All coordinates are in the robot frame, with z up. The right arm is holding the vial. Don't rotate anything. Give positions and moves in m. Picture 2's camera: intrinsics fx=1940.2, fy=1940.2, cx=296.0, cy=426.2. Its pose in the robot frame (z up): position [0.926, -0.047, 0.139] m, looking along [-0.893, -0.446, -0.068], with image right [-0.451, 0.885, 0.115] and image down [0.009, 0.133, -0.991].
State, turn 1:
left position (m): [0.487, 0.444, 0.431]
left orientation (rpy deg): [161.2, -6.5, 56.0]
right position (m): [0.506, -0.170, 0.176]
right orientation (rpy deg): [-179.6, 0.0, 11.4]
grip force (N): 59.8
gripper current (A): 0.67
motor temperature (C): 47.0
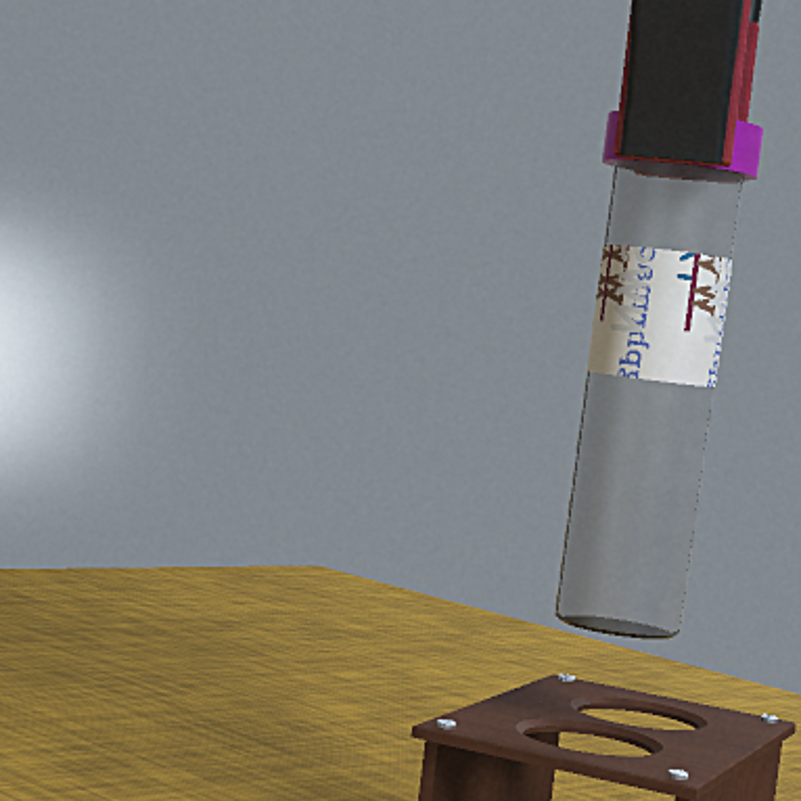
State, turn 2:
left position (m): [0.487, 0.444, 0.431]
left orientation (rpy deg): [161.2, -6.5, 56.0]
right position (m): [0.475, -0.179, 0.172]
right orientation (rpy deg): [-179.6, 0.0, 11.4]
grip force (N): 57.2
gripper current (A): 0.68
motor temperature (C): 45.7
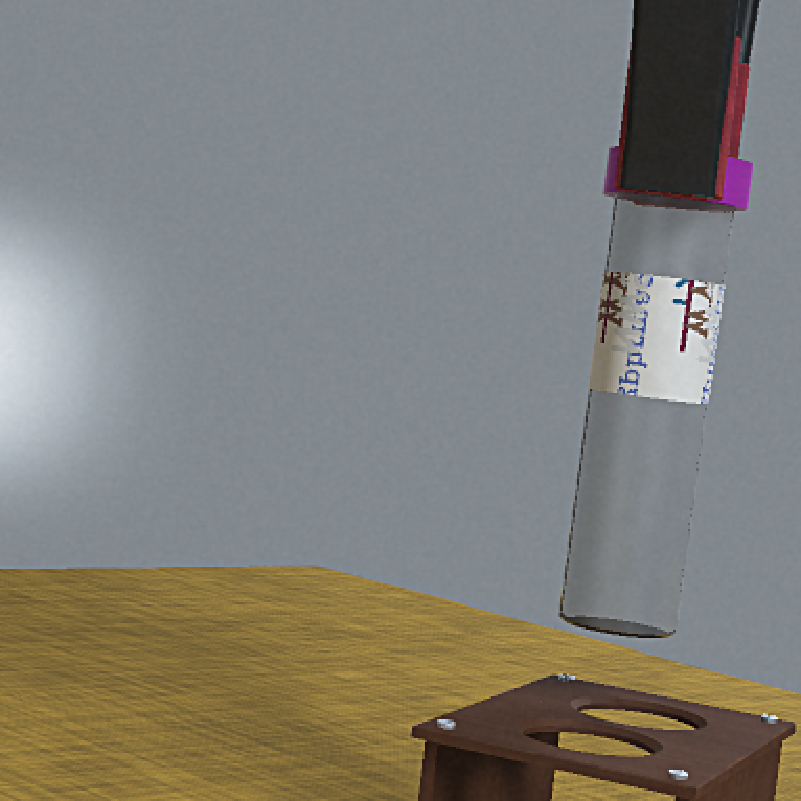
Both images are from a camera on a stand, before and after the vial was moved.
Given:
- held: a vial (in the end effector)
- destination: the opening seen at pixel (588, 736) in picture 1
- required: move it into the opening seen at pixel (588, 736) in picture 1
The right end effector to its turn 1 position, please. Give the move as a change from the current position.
[0.031, 0.009, 0.004]
